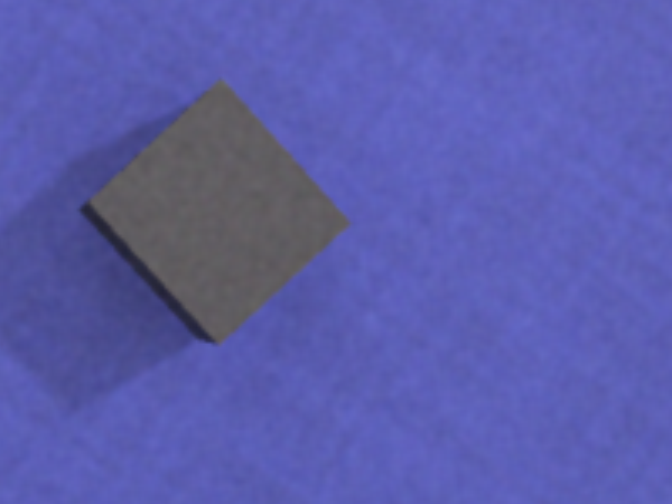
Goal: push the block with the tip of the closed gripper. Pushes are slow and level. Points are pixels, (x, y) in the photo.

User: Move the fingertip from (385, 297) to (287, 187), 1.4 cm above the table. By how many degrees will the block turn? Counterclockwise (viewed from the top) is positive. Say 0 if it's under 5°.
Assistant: 39
